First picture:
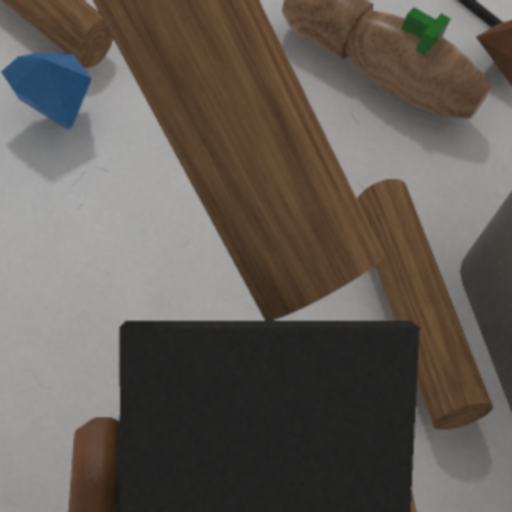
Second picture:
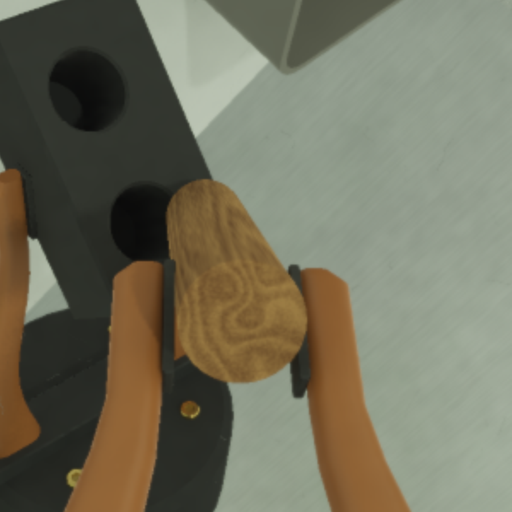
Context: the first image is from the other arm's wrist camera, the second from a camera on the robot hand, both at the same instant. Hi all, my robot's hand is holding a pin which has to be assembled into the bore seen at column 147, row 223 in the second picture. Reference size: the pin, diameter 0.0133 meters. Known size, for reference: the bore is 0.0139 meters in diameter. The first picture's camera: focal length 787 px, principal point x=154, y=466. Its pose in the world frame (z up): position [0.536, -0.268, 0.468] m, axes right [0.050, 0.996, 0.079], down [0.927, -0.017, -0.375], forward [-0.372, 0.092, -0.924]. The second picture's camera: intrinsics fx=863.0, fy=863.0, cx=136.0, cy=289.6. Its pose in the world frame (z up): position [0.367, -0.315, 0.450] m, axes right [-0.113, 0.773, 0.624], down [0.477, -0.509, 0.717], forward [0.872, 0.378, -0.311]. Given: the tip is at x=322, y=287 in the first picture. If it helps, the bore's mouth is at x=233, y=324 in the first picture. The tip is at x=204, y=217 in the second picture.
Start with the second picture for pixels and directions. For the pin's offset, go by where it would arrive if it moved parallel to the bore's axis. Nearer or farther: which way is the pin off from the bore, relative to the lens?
Farther

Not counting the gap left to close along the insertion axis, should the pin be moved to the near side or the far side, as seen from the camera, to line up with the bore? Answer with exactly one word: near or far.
near

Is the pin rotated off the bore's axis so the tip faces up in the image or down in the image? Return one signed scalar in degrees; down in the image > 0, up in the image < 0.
-10

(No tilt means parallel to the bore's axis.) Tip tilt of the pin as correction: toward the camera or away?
As correction, the tip should be tilted 29° toward the camera.

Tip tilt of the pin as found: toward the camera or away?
As found, the tip is tilted 29° away from the camera.
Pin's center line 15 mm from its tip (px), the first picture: x=253, y=152
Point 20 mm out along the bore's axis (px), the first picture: x=236, y=126
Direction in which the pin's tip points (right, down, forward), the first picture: [0.50, 0.84, 0.22]
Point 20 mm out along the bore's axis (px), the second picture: x=204, y=208
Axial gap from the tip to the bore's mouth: 4 mm
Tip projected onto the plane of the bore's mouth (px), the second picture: x=194, y=220
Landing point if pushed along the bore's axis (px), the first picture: x=321, y=323
